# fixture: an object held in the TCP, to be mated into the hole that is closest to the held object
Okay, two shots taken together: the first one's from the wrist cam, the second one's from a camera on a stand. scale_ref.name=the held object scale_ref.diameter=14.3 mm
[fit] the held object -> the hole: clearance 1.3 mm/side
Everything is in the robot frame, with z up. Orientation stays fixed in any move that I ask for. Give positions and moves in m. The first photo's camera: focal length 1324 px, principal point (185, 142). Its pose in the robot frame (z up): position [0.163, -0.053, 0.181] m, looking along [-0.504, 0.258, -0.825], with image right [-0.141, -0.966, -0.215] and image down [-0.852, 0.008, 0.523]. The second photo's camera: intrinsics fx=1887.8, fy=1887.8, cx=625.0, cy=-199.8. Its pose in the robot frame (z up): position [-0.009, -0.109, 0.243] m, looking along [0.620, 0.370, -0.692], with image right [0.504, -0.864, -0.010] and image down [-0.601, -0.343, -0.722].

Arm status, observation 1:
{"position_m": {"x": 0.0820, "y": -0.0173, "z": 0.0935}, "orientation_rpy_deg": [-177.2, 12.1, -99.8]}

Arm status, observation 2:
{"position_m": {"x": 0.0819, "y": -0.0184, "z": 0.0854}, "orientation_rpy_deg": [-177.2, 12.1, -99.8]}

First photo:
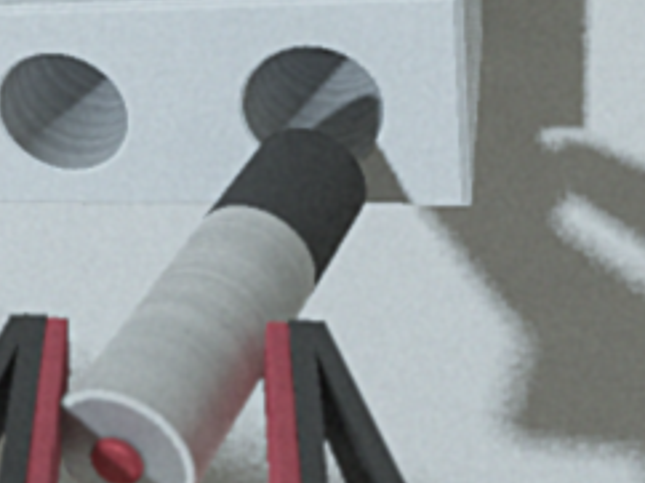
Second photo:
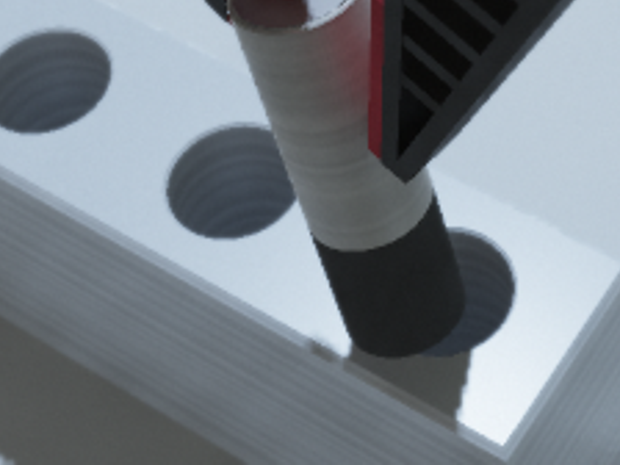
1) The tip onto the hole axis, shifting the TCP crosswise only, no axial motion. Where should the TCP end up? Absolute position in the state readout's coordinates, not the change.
{"x": 0.0884, "y": -0.0187, "z": 0.0854}
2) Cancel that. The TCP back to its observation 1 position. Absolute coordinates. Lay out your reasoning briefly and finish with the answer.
Now at {"x": 0.0819, "y": -0.0184, "z": 0.0854}
Move by {"x": 0.0001, "y": 0.0011, "z": 0.0081}
x: 0.0819 + 0.0001 = 0.0820
y: -0.0184 + 0.0011 = -0.0173
z: 0.0854 + 0.0081 = 0.0935
Final answer: {"x": 0.0820, "y": -0.0173, "z": 0.0935}
